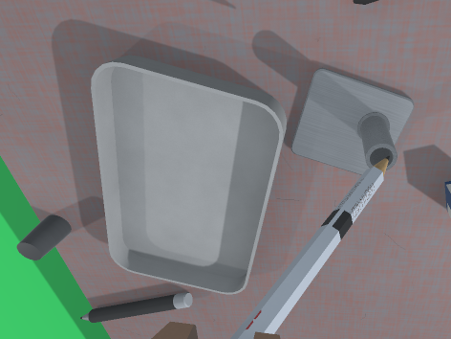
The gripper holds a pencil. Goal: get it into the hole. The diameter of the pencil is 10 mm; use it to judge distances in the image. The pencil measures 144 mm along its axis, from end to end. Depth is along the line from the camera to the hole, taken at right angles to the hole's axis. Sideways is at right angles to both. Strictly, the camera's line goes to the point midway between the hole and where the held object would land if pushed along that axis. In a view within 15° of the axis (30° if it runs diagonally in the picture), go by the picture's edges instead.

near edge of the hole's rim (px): [378, 148]
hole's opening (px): [381, 158]
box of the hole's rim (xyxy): [369, 147, 393, 168]
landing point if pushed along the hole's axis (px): [385, 146]

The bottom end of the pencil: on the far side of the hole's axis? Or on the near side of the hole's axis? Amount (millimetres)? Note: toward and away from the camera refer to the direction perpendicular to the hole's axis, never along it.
6.2 mm to the near side

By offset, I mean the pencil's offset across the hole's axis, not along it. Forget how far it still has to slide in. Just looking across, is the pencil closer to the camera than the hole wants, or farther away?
closer
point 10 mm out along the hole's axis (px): [383, 166]
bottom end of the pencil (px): [388, 156]
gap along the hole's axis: 12.2 mm
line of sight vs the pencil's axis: 36°
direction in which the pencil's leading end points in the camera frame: [0.54, -0.57, 0.62]
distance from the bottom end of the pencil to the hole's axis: 7.4 mm
